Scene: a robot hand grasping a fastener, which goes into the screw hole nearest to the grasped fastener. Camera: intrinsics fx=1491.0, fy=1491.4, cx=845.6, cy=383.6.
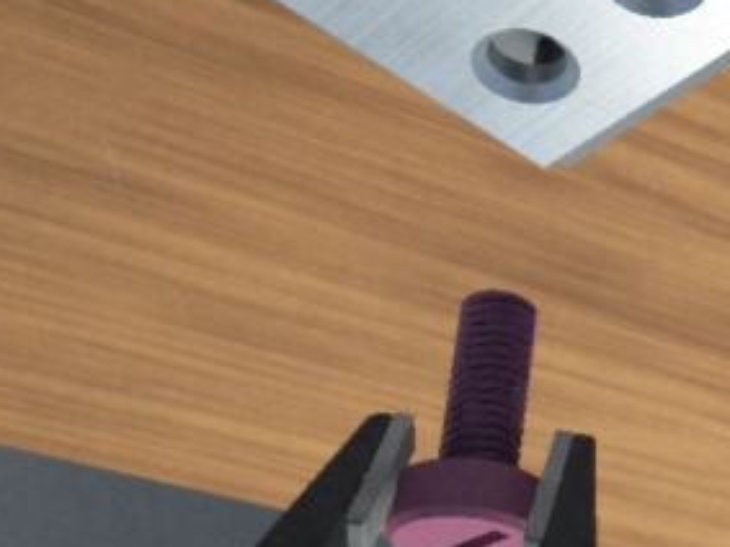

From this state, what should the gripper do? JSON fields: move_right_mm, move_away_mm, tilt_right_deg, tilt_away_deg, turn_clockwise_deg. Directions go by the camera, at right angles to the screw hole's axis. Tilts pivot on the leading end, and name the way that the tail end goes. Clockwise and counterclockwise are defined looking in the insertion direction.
{"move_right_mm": -1.4, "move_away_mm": -0.2, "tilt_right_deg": 0, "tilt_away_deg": -2, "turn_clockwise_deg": 0}
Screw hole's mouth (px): (525, 67)
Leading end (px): (500, 308)
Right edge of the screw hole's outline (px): (566, 75)
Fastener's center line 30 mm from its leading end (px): (470, 523)
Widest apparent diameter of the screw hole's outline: 82 px
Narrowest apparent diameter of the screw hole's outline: 54 px
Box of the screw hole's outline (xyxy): [485, 38, 566, 94]
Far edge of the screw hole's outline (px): (522, 93)
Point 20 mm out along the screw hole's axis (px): (509, 177)
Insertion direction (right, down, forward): [0.00, -0.86, 0.52]
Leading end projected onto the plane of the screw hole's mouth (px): (535, 70)
